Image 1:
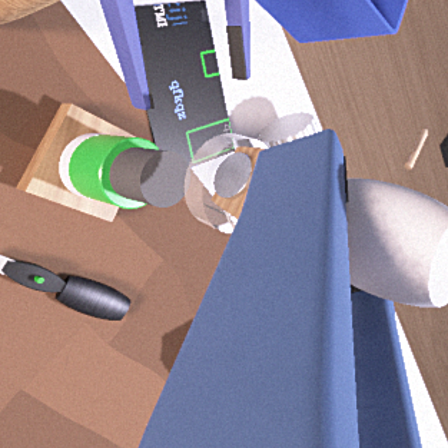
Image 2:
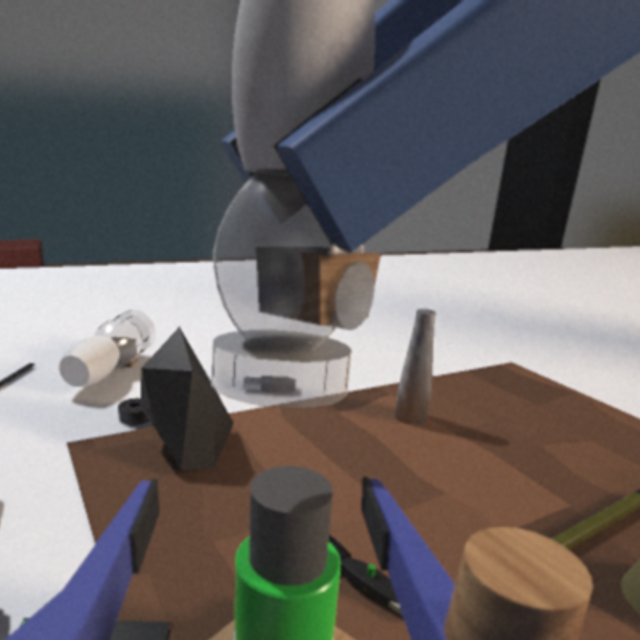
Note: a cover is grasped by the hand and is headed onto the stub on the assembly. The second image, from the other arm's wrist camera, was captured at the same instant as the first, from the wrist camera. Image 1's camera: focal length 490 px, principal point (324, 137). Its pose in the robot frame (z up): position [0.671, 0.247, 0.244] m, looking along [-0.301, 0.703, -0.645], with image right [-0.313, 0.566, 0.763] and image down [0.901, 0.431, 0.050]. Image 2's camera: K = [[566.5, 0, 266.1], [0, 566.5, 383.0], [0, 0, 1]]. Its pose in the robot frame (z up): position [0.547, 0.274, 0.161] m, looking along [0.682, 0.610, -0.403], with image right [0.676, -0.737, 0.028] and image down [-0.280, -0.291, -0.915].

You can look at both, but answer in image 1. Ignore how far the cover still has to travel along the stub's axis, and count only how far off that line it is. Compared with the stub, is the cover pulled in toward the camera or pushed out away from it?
Pushed out
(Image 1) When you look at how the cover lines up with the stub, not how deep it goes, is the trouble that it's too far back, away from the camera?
Yes
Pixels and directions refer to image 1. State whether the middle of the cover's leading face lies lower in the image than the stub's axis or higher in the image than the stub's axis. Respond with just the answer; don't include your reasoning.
Higher
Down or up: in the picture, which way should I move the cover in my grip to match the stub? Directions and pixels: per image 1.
down
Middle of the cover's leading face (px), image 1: (224, 179)
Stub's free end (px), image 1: (166, 179)
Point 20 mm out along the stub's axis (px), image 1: (196, 184)
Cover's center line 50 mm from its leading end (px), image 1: (330, 218)
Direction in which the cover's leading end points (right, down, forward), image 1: [-0.75, -0.17, 0.64]
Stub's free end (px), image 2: (291, 488)
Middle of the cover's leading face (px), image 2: (279, 386)
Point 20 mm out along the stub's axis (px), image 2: (295, 421)
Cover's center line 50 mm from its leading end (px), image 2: (295, 167)
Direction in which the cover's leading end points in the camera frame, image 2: [-0.06, 0.95, 0.29]
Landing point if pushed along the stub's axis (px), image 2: (274, 491)
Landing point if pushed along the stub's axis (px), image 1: (175, 171)
